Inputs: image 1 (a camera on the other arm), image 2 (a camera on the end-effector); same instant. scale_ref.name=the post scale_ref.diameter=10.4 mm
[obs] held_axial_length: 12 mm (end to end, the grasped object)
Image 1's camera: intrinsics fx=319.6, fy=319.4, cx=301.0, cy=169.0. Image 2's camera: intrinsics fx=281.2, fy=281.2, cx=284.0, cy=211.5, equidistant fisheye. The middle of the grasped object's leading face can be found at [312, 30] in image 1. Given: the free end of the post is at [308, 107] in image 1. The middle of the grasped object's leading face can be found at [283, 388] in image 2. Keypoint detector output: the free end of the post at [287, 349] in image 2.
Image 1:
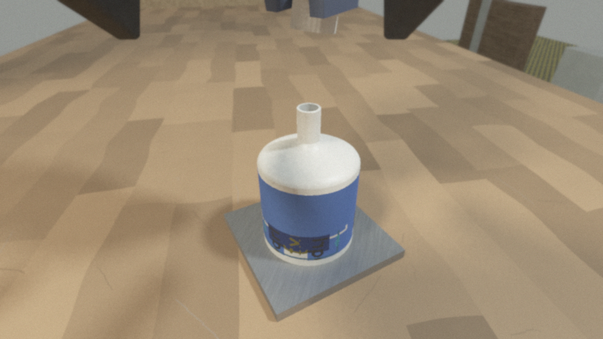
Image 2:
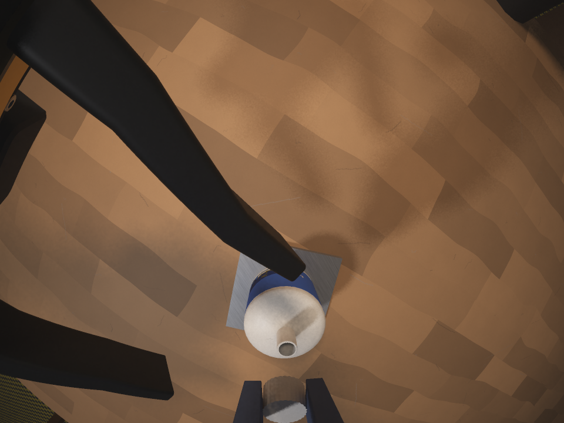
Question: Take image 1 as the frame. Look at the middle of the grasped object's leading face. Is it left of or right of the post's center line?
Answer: Right
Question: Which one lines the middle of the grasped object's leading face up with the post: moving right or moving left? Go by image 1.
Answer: Left
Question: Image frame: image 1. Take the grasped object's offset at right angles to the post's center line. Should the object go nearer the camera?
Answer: No
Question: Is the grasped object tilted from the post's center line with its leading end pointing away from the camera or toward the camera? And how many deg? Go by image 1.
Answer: Toward, 6°
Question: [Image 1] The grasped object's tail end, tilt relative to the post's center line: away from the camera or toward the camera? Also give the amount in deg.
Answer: Away, 6°
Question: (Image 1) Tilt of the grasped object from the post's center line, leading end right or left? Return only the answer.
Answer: Left
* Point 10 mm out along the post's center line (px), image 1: [308, 84]
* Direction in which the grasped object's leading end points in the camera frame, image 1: [-0.12, 0.87, 0.47]
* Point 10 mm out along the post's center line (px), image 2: [288, 360]
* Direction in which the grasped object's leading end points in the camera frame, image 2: [-0.02, -0.26, 0.97]
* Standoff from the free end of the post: 31.2 mm
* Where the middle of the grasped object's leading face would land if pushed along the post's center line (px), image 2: [281, 348]
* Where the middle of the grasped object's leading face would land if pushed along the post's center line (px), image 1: [311, 109]
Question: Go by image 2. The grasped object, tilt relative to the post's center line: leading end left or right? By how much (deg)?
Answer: Right, 2°
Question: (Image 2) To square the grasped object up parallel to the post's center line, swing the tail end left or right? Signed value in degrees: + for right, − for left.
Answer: 2
